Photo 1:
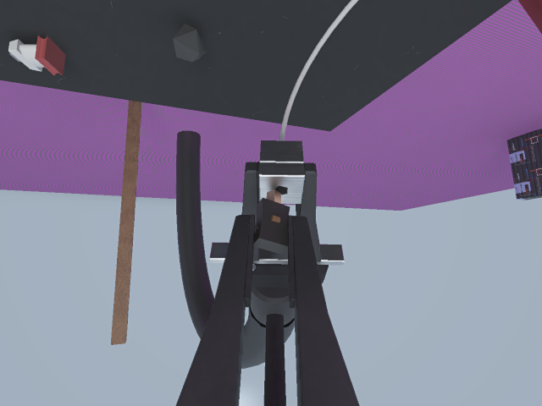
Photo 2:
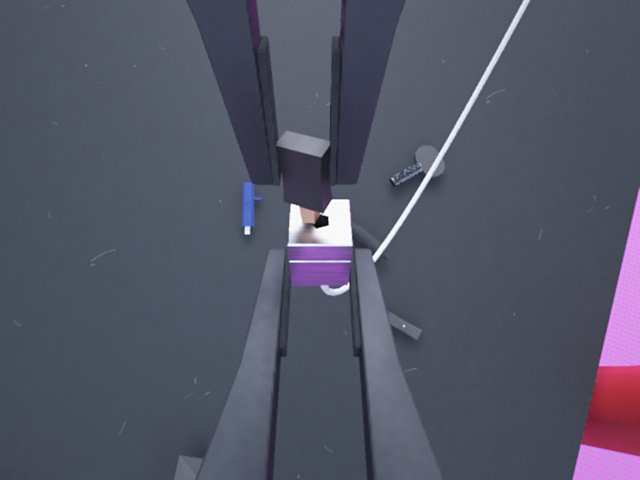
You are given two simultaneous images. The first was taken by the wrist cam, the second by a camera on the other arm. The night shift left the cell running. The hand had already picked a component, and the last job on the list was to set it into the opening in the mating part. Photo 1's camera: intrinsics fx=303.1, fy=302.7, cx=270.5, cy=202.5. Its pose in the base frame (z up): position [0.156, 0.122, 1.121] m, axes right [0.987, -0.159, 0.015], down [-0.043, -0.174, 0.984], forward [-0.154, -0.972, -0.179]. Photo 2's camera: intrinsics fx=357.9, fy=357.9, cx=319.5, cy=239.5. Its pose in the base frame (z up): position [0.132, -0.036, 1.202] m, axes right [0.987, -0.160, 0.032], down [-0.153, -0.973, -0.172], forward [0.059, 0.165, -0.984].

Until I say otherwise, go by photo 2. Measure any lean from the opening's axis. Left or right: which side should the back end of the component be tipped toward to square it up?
Right
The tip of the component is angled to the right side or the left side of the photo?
It is angled to the right side.
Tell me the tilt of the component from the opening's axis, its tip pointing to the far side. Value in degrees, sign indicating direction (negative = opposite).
-1
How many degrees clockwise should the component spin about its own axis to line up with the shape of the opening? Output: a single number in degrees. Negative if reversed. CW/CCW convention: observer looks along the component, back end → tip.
-25
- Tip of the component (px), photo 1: [273, 194]
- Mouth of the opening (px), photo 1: [281, 190]
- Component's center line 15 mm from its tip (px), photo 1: [272, 221]
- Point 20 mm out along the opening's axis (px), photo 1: [281, 227]
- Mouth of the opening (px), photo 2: [319, 220]
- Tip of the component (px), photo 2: [309, 216]
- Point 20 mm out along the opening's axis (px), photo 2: [319, 172]
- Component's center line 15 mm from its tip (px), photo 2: [306, 180]
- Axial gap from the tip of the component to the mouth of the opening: 0.002 m
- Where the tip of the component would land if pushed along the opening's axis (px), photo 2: [309, 221]
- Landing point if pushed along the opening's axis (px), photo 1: [273, 190]
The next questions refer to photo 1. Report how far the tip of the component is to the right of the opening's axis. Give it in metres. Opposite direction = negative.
-0.003
